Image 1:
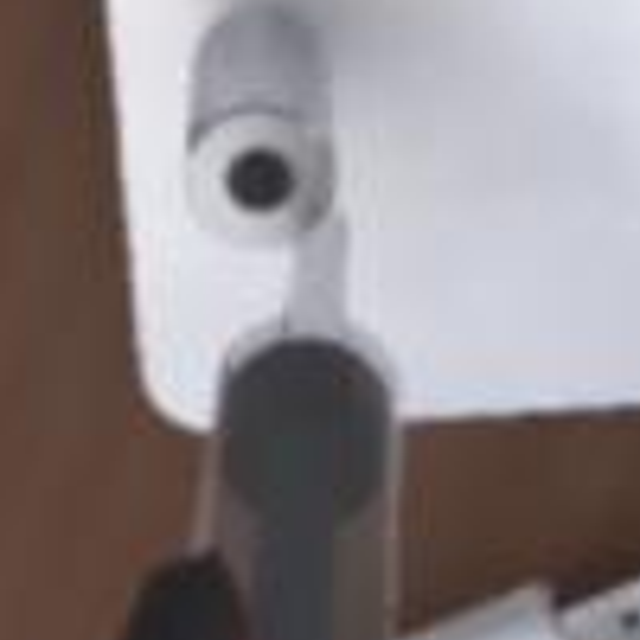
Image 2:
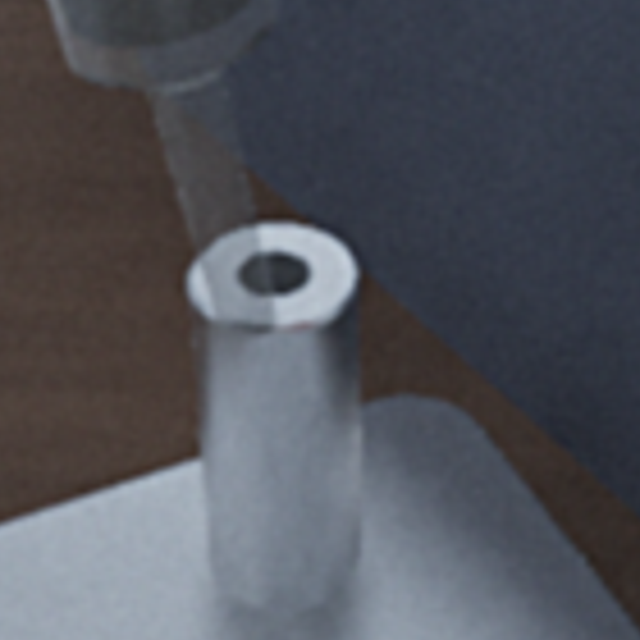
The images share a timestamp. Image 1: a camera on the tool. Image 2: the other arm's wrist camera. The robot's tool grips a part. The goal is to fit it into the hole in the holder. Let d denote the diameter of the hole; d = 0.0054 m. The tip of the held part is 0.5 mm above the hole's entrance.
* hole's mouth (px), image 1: (259, 180)
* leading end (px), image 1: (323, 225)
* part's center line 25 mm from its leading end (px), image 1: (307, 405)
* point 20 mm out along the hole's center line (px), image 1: (258, 279)
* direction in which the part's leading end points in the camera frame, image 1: [0.06, -0.46, 0.89]
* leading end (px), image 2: (248, 322)
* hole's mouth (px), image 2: (274, 273)
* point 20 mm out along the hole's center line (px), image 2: (264, 24)
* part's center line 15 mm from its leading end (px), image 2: (200, 139)
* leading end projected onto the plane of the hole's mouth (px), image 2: (249, 328)
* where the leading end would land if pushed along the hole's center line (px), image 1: (322, 223)
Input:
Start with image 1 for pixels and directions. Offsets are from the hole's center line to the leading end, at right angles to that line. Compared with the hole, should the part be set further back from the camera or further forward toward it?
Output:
Further forward
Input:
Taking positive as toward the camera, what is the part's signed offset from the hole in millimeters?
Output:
-3.6 mm
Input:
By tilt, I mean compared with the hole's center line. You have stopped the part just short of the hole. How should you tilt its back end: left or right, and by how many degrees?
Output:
Right, 3.8°
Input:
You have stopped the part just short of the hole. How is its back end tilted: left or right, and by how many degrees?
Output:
Left, 3.8°
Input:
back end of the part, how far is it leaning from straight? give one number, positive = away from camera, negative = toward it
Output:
+8.6°
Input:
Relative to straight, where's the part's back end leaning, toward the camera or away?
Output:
It's leaning away from the camera.
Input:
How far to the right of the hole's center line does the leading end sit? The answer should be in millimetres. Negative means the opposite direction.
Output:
4.8
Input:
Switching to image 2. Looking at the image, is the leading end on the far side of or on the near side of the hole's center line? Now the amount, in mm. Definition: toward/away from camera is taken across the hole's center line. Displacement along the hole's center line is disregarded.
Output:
near side, 5.7 mm
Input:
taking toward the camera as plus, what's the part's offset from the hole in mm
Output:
+5.7 mm
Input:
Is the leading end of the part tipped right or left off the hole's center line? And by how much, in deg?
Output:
right, 9.3 degrees
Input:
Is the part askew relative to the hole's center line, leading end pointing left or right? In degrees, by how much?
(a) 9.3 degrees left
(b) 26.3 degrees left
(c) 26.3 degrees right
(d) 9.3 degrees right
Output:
d
